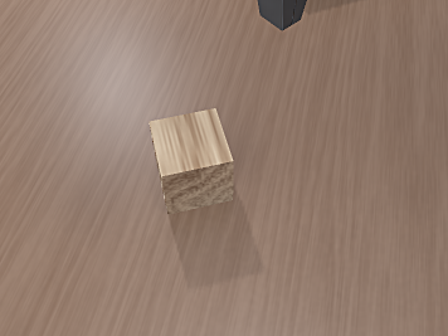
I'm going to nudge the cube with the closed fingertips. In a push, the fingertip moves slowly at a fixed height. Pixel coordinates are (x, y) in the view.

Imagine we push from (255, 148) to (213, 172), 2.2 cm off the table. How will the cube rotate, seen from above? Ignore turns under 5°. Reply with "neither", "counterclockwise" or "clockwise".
clockwise

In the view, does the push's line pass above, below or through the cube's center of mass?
Below it

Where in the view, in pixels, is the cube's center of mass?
(191, 161)

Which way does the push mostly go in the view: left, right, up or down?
left
